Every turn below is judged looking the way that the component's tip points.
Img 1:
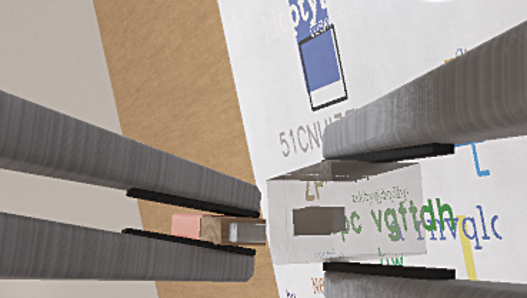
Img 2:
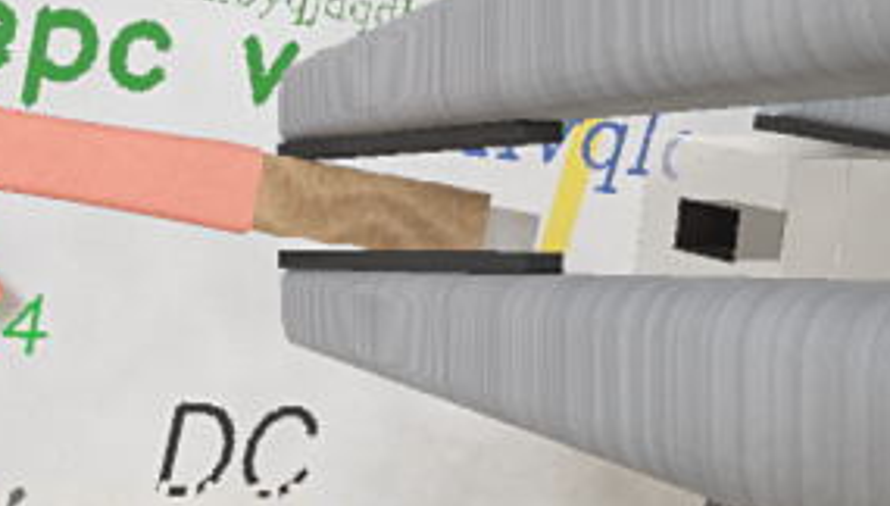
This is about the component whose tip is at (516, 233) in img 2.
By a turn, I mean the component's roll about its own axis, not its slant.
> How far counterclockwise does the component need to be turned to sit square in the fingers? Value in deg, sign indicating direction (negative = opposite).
7

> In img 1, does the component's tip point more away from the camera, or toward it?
toward
